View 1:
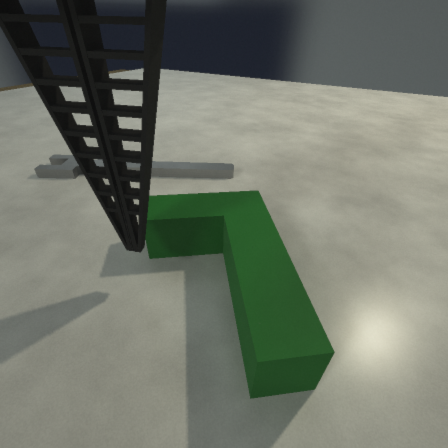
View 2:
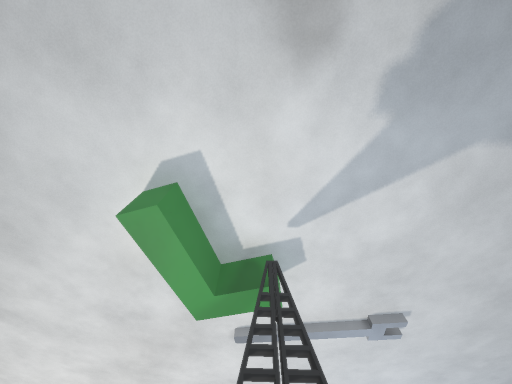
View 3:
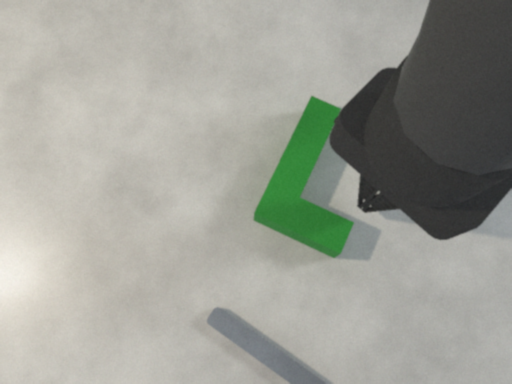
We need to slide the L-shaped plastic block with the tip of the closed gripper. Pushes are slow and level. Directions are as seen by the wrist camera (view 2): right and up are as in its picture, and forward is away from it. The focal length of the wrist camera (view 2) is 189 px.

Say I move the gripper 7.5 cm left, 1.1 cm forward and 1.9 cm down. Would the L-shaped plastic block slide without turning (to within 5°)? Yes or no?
Yes

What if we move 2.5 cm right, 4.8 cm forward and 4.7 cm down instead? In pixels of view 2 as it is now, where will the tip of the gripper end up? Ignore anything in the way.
(292, 291)

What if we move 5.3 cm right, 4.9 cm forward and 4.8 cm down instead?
(320, 291)

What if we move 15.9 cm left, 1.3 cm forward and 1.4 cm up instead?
(77, 239)

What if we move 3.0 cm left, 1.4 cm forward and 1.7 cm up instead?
(233, 236)

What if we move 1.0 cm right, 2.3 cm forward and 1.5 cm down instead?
(280, 269)
